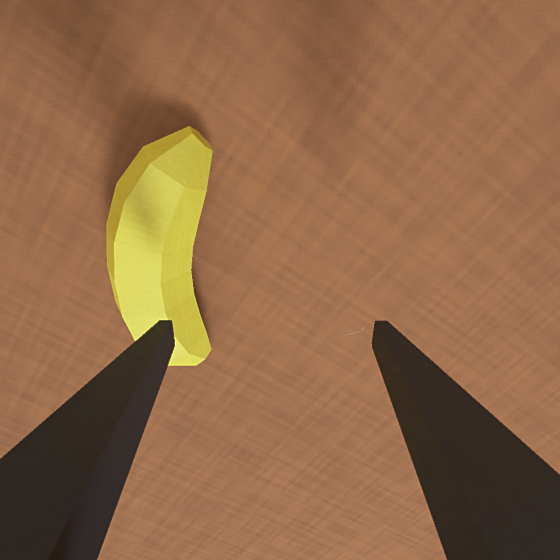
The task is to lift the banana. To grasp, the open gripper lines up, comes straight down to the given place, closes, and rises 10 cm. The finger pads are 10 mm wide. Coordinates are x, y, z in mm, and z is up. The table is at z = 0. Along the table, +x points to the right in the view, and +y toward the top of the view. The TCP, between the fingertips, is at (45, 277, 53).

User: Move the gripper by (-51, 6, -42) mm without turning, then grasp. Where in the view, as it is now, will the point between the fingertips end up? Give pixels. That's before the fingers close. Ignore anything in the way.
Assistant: (146, 263)

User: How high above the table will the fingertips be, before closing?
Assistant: 11 mm

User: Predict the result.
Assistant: It's held firmly, and lifts cleanly.

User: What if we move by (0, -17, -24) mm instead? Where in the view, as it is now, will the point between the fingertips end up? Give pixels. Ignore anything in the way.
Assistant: (274, 334)

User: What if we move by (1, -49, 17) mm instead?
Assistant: (278, 487)

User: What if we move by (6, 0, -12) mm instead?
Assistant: (291, 312)

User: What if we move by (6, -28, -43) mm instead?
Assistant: (287, 330)
